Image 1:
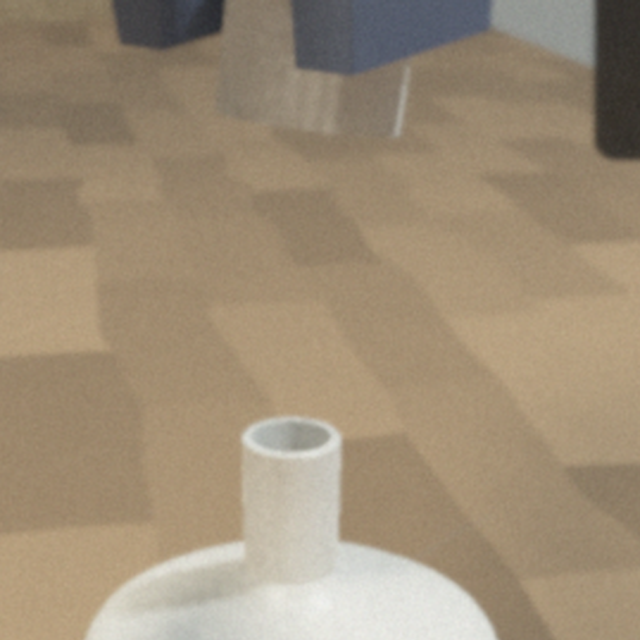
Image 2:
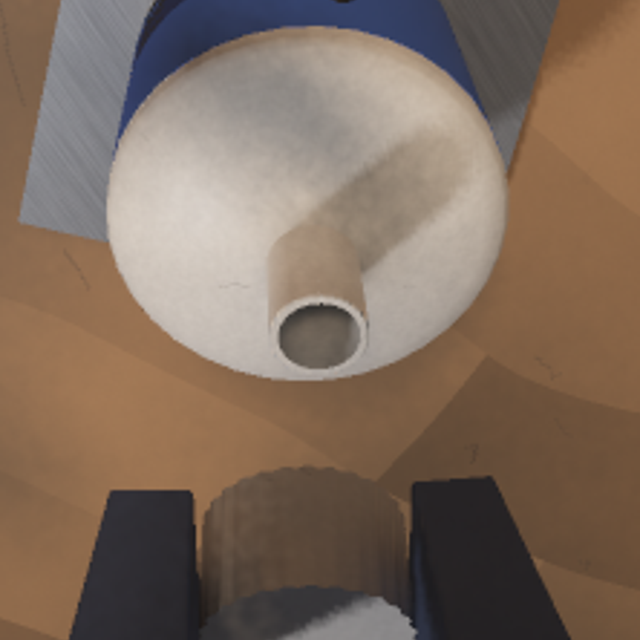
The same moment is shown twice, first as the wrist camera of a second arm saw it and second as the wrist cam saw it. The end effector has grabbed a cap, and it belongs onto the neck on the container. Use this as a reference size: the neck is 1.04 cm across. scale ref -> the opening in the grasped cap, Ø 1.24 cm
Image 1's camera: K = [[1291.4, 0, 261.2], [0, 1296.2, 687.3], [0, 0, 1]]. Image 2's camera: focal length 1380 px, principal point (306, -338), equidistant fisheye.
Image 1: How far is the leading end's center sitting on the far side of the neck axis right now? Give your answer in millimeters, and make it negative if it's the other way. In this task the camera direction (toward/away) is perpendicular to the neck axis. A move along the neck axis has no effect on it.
-2.6
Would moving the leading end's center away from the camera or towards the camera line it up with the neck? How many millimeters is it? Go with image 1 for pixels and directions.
Away, 2.6 mm
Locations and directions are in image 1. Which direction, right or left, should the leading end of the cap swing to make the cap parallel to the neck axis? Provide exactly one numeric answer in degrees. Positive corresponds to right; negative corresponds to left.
7
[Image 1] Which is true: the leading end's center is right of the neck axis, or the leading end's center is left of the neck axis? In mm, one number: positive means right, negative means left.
1.3
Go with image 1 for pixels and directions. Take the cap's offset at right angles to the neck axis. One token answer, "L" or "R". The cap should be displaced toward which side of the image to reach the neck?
L
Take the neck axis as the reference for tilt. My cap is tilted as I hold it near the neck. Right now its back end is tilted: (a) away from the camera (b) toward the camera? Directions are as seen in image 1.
a
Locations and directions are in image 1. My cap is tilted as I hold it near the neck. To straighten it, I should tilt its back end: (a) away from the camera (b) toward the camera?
b
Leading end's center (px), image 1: (307, 122)
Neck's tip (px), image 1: (291, 436)
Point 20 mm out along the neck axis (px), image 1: (292, 241)
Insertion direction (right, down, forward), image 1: [0.01, 0.83, 0.55]
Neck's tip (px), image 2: (319, 336)
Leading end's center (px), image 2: (303, 528)
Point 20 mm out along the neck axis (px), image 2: (330, 455)
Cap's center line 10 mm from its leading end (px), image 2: (306, 621)
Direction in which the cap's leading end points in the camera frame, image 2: [-0.02, -0.26, 0.97]
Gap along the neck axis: 31.2 mm
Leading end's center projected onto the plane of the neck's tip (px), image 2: (291, 330)
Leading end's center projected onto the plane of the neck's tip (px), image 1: (303, 446)
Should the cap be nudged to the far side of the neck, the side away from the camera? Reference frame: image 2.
Yes
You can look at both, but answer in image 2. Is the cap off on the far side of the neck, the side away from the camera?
No
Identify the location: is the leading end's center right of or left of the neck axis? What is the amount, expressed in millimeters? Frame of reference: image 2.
Left, 2.8 mm
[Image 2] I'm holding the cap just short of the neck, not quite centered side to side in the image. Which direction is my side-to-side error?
Leftward.
